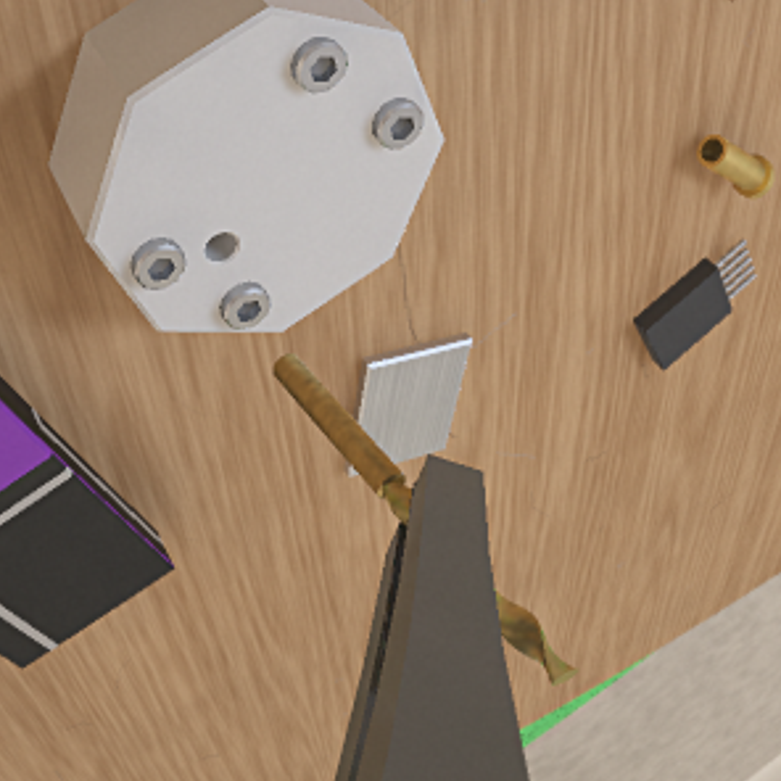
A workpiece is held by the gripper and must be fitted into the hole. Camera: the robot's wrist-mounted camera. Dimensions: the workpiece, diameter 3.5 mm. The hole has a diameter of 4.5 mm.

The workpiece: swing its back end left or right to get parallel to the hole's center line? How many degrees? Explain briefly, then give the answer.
Leading end at (284, 364)
30 mm back along its center line: (440, 540)
If it were straight, that would be at (416, 556)
The difference has a component of 28.9 px right
At about 10.38 px/mm, that's 28.9 / 10.38 = 2.8 mm
Its back end leans asin(2.8 / 30) = 5° that way, so its leading end points left
Answer: 5° left
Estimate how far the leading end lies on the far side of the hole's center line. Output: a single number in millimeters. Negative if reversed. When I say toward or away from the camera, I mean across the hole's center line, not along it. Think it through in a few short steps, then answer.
Leading end at (284, 364), hole at (222, 248)
Gap along the axis ≈ 24.8 mm
Pushed straight in, it lands at (204, 243)
Its miss has a component of 14.0 px toward the camera
Scale that way ≈ 5.83 px/mm
Offset = 14.0 / 5.83 = 2.4 mm
Answer: -2.4
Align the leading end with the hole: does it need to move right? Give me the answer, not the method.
Yes
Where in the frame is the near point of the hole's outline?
(214, 237)
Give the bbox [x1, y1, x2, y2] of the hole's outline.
[205, 234, 238, 263]
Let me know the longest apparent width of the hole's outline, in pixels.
35
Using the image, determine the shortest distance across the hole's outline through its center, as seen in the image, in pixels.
26
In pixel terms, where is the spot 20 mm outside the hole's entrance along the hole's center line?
(285, 342)
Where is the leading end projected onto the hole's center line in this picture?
(303, 368)
